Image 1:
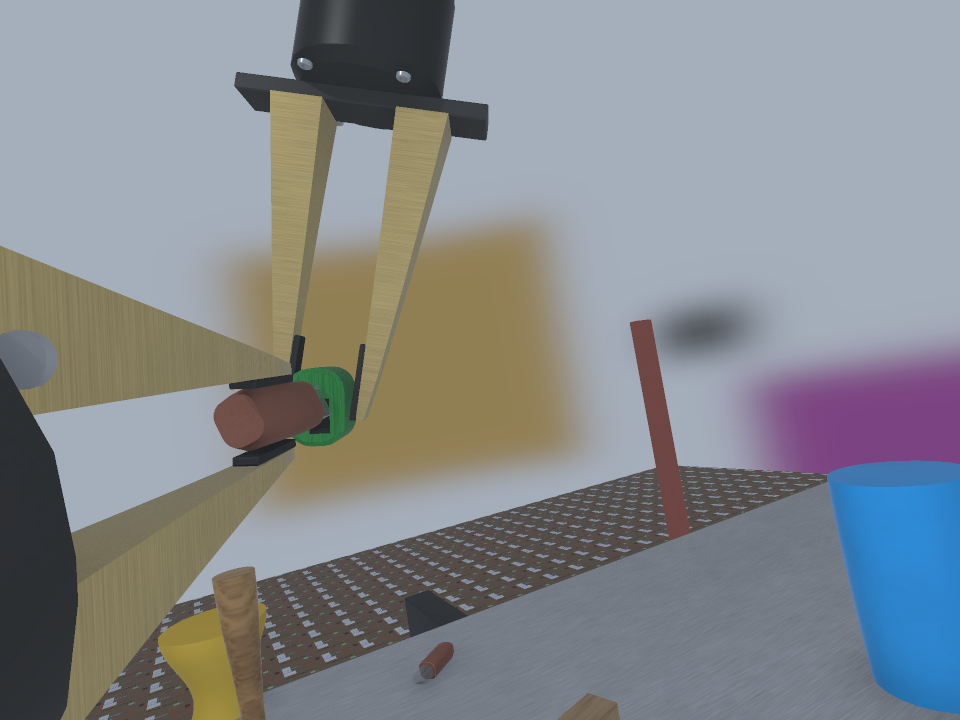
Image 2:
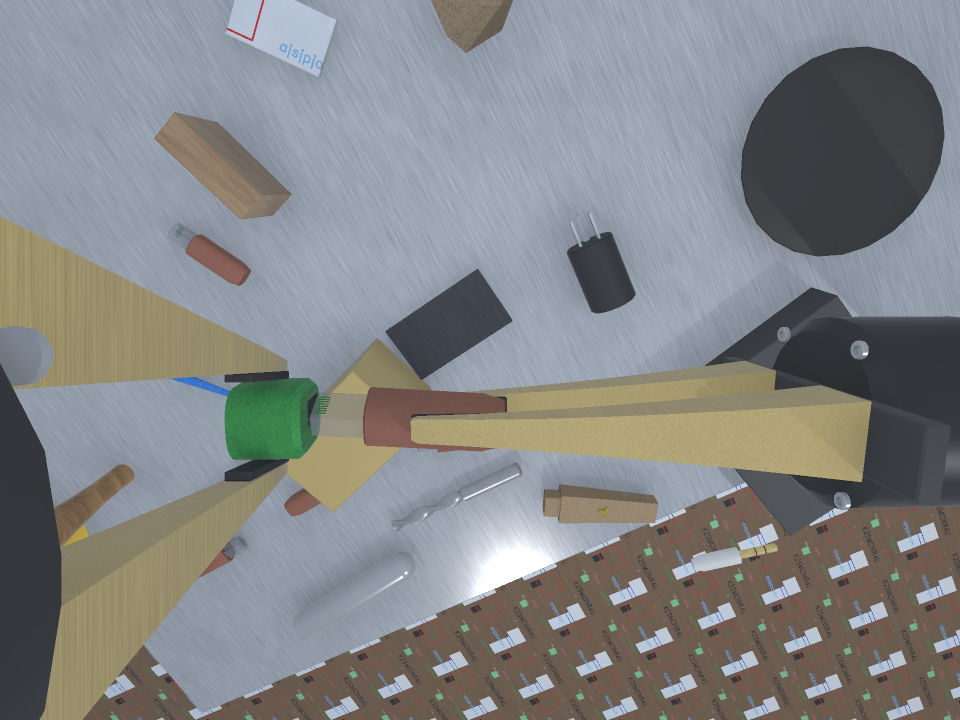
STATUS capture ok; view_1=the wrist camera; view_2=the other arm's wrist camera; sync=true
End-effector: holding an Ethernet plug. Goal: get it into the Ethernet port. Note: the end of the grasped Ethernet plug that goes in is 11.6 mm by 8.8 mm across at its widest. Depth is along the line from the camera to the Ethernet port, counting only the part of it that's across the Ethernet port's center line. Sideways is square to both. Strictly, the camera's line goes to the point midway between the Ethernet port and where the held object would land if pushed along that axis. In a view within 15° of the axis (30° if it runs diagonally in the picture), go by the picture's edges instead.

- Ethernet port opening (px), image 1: [319, 416]
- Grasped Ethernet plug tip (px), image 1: [316, 403]
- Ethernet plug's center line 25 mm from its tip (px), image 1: [287, 410]
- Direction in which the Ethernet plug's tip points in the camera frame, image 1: [0.07, 0.00, 1.00]
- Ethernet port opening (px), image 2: [313, 408]
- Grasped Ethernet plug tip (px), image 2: [315, 413]
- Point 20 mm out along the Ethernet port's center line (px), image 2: [381, 407]
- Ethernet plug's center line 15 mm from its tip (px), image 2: [367, 416]
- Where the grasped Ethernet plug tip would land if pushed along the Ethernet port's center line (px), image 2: [309, 413]
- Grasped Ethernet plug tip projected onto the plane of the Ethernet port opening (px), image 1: [318, 402]

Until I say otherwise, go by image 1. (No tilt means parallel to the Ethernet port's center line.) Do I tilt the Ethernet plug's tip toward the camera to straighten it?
No.

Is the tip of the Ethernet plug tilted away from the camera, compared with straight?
No

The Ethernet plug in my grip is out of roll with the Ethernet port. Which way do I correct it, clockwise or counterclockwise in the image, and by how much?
Clockwise, by 25.7°.

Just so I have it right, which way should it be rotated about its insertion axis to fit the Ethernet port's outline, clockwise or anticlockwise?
Clockwise

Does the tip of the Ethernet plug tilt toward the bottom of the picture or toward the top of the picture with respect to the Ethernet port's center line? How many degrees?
2.2° down

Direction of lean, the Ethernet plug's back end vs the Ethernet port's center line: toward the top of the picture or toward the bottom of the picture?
Up

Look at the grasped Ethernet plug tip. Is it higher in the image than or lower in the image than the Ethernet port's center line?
Higher

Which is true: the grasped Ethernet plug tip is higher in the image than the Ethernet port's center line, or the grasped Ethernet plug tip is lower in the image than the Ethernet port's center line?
Higher
